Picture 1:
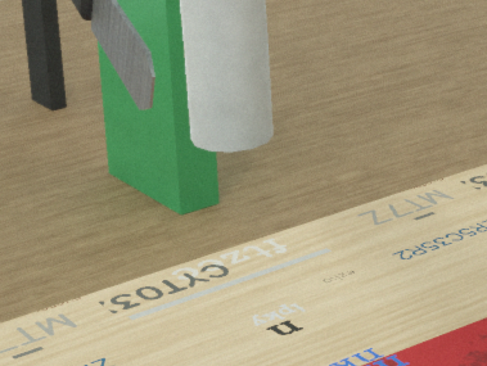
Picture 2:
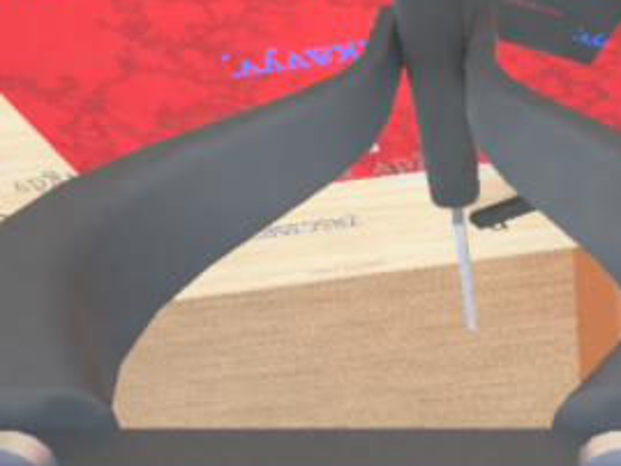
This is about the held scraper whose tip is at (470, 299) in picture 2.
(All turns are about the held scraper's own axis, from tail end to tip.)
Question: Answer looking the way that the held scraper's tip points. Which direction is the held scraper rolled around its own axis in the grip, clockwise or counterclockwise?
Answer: Counterclockwise

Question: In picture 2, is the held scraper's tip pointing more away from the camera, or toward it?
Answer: Away

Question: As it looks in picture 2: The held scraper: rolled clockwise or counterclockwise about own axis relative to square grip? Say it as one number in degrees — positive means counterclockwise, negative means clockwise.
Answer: 7

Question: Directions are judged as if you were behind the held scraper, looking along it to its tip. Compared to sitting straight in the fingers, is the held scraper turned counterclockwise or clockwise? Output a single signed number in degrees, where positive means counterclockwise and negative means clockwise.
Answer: 7

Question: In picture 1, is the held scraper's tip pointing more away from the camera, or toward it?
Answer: Toward

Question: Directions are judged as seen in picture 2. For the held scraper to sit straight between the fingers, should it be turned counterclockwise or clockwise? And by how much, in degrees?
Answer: Clockwise, 7°
